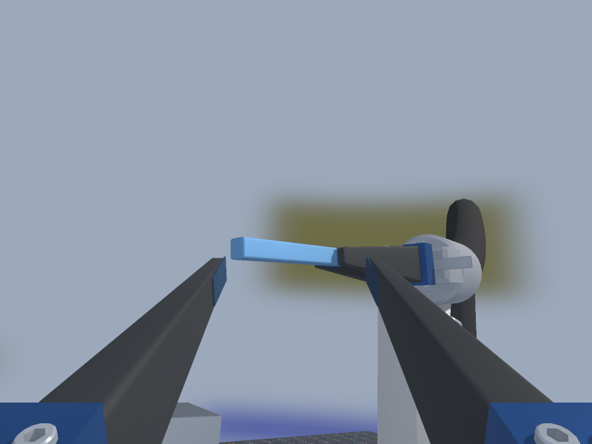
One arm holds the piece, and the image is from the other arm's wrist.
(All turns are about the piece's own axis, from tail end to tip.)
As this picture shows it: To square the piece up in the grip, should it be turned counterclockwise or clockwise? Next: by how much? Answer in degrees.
0 degrees

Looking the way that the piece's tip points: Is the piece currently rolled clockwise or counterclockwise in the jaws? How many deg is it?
0 degrees
